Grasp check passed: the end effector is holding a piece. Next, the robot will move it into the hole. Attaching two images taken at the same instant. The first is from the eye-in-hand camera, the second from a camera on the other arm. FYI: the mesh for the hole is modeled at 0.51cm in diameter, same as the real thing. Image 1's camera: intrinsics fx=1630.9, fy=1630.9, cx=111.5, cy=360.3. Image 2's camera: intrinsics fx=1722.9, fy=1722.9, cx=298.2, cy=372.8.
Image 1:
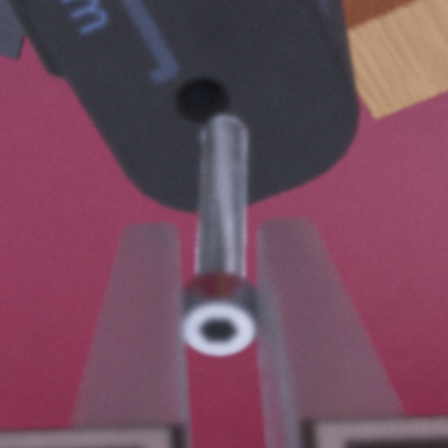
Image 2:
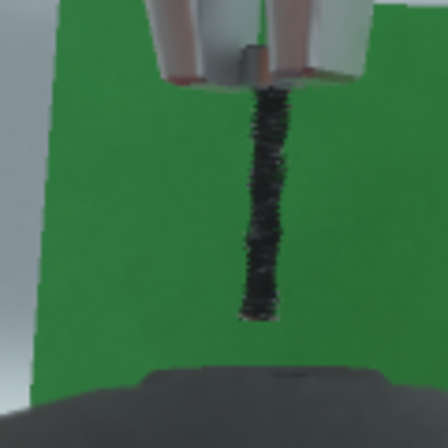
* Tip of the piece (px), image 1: (224, 132)
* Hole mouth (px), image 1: (201, 100)
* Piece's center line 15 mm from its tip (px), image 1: (221, 246)
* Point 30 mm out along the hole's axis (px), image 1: (212, 326)
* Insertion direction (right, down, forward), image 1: [0.01, -0.70, 0.71]
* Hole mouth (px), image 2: (278, 375)
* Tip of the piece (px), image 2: (258, 320)
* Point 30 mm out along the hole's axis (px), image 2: (276, 46)
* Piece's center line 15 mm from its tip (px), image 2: (268, 156)
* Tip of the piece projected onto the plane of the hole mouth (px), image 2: (258, 375)
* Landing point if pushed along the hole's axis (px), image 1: (222, 98)
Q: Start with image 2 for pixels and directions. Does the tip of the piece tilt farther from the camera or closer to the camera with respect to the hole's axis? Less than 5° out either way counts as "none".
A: none
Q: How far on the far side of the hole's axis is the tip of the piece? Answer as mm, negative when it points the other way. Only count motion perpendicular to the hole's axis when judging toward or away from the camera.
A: 1
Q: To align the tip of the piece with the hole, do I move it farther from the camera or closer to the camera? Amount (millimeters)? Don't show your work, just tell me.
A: 1 mm closer
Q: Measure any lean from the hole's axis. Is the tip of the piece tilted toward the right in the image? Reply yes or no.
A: no
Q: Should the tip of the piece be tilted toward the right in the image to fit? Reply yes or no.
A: yes
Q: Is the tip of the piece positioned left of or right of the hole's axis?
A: Left
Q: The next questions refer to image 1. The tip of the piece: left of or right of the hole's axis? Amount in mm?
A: 2 mm right
